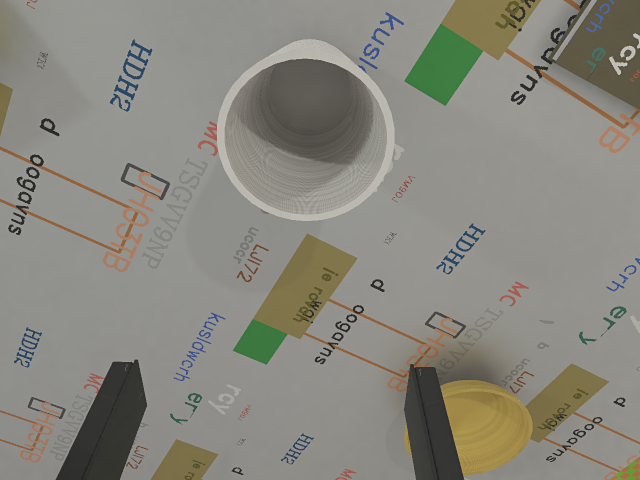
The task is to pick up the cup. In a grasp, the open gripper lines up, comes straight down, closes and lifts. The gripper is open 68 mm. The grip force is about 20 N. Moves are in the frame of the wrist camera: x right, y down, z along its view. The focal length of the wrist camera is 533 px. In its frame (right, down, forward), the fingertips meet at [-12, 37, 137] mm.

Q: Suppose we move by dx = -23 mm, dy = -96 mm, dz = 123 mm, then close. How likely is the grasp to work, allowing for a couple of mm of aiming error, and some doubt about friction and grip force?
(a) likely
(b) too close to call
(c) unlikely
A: a
